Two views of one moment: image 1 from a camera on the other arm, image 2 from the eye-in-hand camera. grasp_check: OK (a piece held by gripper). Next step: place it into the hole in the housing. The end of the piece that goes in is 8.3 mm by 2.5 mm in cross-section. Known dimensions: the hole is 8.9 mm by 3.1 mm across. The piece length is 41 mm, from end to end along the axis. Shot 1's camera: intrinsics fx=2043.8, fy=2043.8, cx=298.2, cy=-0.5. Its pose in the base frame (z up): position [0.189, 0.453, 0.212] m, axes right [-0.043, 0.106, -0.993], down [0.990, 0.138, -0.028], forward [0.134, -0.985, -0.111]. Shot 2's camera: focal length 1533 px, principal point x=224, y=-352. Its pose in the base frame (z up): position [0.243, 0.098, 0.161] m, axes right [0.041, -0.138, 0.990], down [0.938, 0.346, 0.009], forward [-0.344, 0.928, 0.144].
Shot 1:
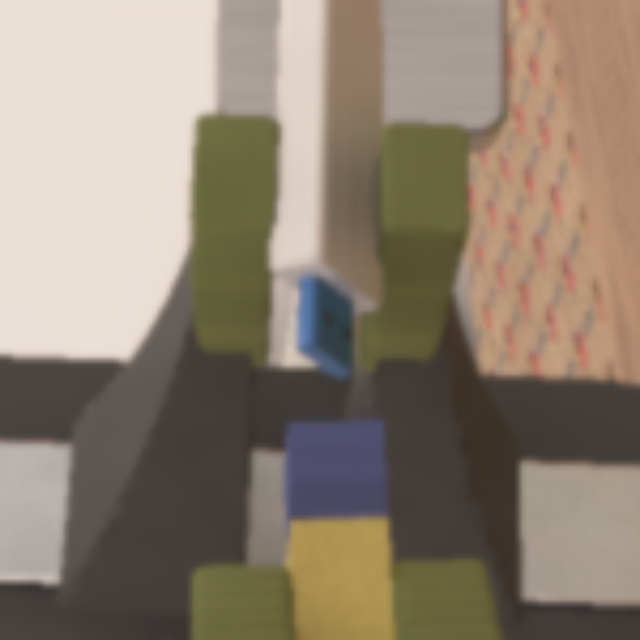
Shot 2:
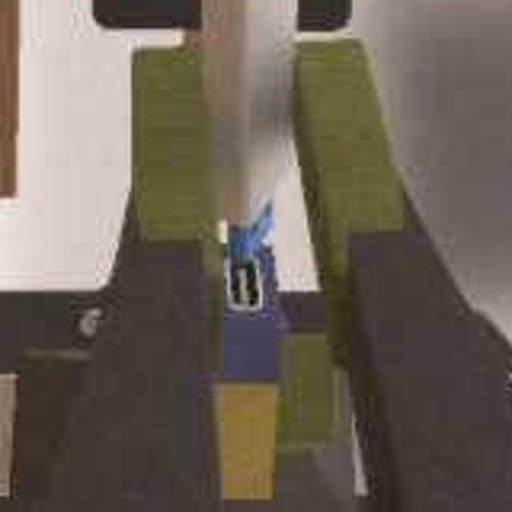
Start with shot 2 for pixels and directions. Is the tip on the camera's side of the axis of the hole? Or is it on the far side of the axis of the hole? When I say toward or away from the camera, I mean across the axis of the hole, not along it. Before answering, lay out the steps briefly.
Shot 2: tip at x=251, y=241, hole at x=243, y=282
Shot 1: tip at x=325, y=362, hole at x=331, y=445
Let g be the gap along the axis, d the offset away from shot 2's camera, and s the offset to the right in shot 2
s ≈ 0.5 mm
In shot 2 it looks 4.2 mm out along the axis: 0.79 g + 0.62 d = 4.2
In shot 1 it looks 7.3 mm out along the axis: 0.96 g + 0.27 d - 0.02 s = 7.3
Solving: g = 8.9 mm, d = -4.6 mm
Answer: camera's side

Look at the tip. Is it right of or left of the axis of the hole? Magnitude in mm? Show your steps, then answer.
Tip at x=251, y=241, hole at x=243, y=282
Gap along the axis ≈ 8.8 mm
Pushed straight in, it lands at x=246, y=309
Its miss has a component of 4.6 px right
Scale that way ≈ 8.83 px/mm
Offset = 4.6 / 8.83 = 0.5 mm
Answer: right, 0.5 mm

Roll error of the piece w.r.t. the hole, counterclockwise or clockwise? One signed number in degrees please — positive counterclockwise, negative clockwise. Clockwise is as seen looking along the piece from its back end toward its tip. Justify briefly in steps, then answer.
Across its tip, its midline runs from x=241, y=238 to x=261, y=245
Matched to the hole, that would run from x=240, y=242 to x=262, y=241
So it's rolled about 30° clockwise
Answer: -30

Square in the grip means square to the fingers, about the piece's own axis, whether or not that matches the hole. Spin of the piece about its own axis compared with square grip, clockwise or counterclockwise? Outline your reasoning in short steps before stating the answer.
Across its tip, its midline runs from x=241, y=238 to x=261, y=245
Square in the fingers, that would run from x=240, y=242 to x=262, y=241
So it's rolled about 30° clockwise
Answer: clockwise

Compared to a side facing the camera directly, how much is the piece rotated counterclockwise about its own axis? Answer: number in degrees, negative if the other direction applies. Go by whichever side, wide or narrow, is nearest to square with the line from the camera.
-26

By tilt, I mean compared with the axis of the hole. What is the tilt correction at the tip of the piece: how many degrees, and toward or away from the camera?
3° toward the camera

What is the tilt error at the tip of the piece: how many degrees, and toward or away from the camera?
3° away from the camera
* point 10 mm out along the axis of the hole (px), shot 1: x=327, y=333
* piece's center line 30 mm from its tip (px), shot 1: x=332, y=69
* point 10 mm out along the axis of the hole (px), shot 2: x=248, y=207
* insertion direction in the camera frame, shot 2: [-0.05, 0.96, 0.27]
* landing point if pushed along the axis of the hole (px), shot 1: x=329, y=459

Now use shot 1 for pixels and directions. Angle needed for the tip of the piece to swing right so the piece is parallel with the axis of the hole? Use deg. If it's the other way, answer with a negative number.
4

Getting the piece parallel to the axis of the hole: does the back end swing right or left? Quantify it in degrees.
left, 4 degrees
